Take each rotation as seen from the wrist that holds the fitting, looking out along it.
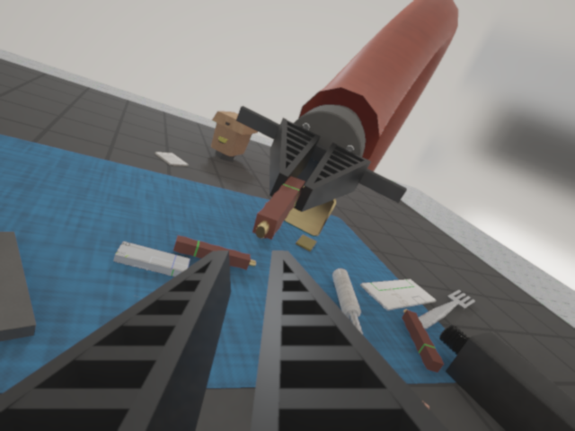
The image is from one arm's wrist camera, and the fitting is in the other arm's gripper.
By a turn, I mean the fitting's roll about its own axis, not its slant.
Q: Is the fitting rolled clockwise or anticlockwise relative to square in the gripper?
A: Clockwise
